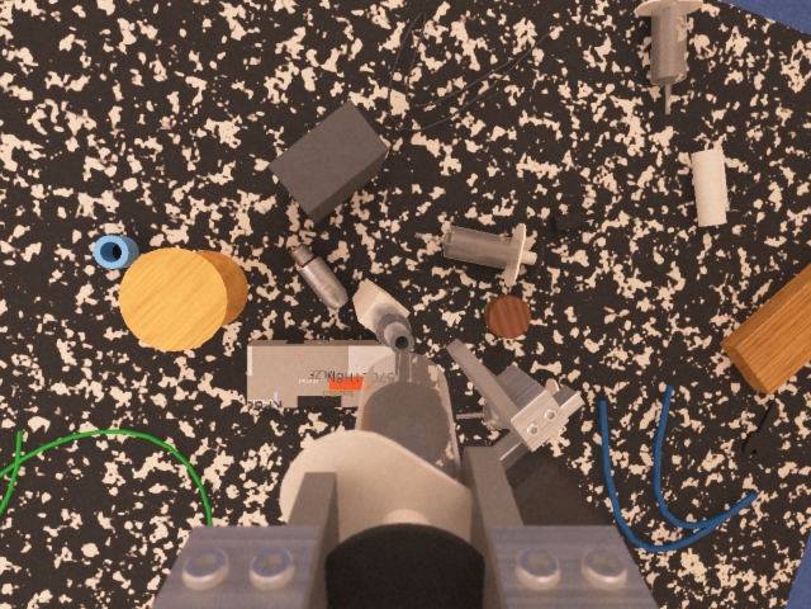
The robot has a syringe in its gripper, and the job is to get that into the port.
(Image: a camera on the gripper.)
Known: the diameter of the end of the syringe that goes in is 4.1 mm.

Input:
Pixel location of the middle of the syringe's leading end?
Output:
(404, 355)

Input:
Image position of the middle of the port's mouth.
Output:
(402, 342)

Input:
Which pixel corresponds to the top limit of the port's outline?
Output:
(401, 336)

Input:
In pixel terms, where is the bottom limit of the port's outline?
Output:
(402, 349)

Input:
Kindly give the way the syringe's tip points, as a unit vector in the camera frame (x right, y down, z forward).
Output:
[0.00, -0.32, 0.95]

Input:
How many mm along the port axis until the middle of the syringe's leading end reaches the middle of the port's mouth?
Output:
Unclear when looking along the axis: about 18 to 37 mm. A look from the side would help.

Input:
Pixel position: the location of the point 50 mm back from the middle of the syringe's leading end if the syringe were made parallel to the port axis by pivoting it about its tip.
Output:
(433, 402)

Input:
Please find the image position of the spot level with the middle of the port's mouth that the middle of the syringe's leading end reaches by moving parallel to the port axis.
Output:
(396, 343)

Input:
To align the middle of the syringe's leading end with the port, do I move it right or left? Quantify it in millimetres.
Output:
Right, 1.7 mm

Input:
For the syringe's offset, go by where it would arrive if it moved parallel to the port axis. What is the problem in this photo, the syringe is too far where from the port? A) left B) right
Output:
A

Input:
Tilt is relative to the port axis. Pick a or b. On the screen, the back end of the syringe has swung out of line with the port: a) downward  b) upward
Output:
a

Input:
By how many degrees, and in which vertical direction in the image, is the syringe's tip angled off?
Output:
12.9° up

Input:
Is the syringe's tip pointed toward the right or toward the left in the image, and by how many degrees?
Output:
Toward the right, 6.7°

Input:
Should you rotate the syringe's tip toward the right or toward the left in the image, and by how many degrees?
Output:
Toward the left, 6.7°
